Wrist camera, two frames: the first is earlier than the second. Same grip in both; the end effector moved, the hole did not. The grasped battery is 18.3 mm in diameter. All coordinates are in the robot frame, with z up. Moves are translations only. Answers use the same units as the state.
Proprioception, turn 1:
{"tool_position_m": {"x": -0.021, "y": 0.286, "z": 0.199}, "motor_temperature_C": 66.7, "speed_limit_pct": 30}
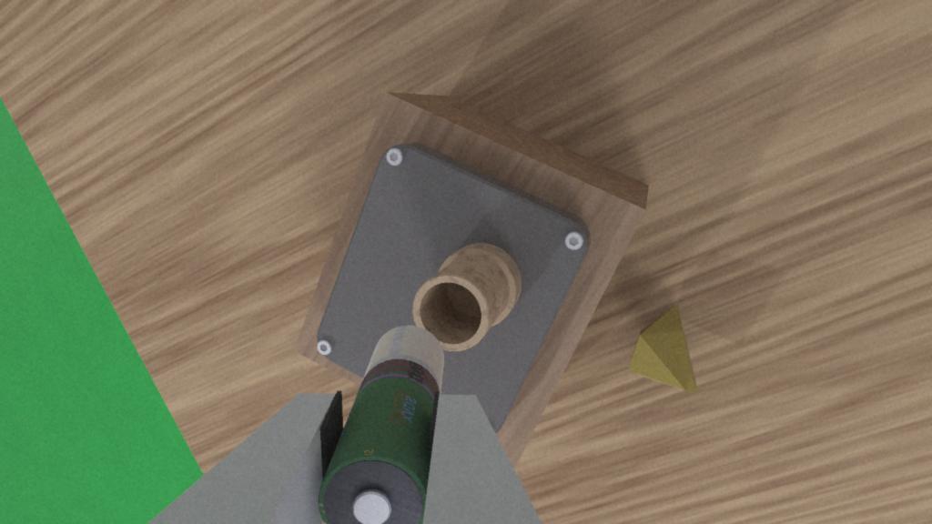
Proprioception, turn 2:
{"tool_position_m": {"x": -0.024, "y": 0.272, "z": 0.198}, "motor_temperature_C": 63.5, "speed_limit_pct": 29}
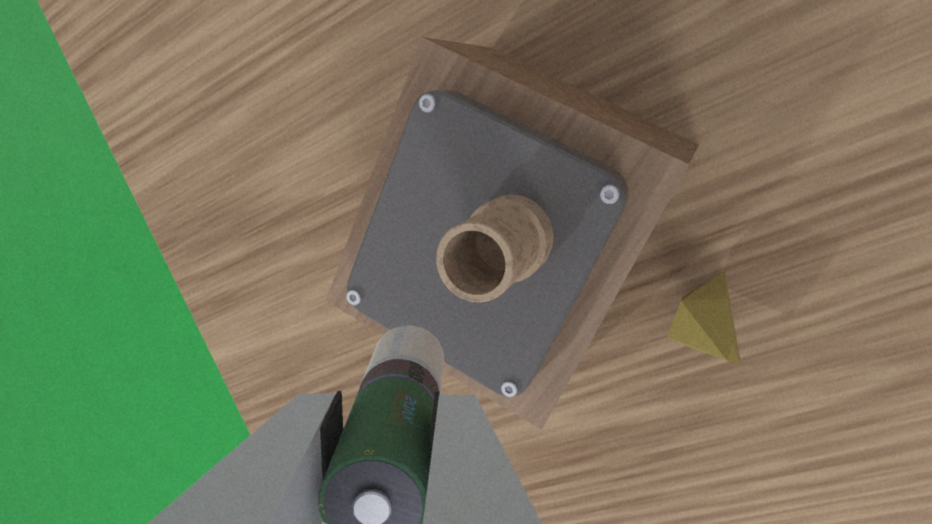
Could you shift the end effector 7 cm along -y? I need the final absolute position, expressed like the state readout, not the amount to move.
{"x": -0.024, "y": 0.202, "z": 0.198}

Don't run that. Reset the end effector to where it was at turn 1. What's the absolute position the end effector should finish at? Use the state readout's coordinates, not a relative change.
{"x": -0.021, "y": 0.286, "z": 0.199}
